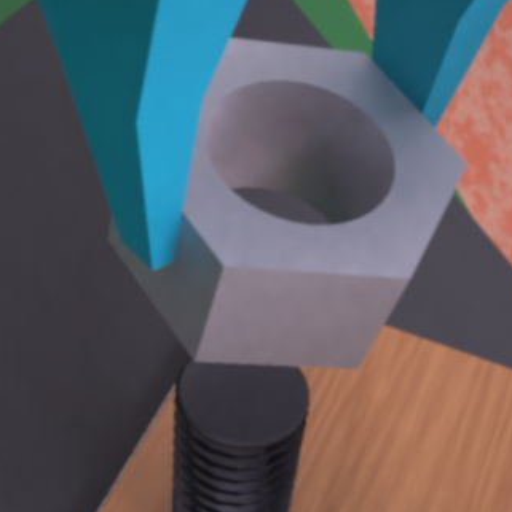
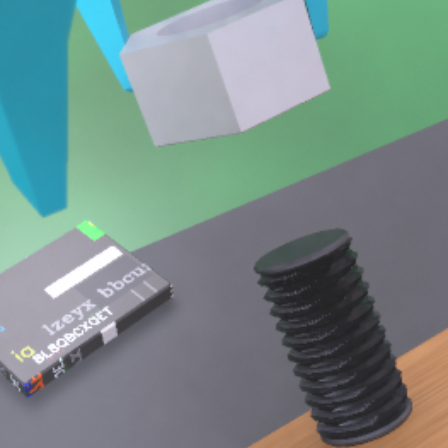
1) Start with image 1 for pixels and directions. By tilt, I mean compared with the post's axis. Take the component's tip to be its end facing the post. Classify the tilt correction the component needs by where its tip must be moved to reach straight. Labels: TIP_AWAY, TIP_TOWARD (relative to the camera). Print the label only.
TIP_TOWARD
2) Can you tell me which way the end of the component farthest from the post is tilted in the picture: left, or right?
Right
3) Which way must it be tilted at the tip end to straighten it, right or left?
right
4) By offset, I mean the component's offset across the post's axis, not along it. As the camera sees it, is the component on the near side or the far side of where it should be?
the near side
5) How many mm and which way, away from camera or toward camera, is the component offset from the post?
2 mm toward the camera.
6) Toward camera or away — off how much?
2 mm toward the camera.
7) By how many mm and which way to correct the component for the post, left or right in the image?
1 mm left
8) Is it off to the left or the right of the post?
right
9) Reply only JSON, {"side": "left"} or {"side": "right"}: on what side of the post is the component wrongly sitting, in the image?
{"side": "right"}
